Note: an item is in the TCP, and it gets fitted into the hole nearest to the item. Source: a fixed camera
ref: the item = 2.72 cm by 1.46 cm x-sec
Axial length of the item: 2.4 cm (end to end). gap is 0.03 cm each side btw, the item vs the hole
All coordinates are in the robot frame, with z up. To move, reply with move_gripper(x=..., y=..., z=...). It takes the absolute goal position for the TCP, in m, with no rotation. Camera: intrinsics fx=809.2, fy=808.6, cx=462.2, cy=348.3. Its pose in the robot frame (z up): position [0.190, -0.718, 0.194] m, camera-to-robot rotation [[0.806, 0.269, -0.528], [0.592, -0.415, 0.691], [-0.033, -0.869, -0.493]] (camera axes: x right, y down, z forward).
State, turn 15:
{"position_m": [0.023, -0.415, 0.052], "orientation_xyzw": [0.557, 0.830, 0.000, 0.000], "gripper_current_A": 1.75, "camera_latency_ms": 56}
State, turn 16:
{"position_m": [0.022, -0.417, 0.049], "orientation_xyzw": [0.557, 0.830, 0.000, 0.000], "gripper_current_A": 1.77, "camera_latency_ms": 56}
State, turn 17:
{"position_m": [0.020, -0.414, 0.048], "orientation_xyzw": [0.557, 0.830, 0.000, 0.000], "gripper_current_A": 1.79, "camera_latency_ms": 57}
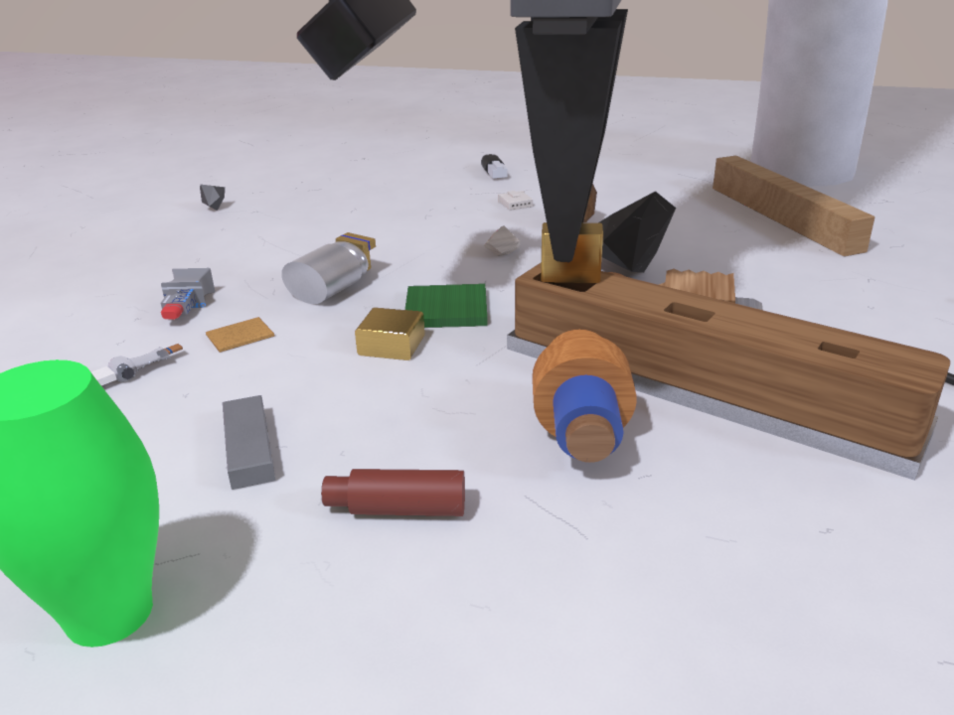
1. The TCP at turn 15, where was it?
[0.023, -0.415, 0.052]

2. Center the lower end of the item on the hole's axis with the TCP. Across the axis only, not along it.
move_gripper(x=0.020, y=-0.418, z=0.048)

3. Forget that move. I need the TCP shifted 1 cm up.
move_gripper(x=0.020, y=-0.414, z=0.058)
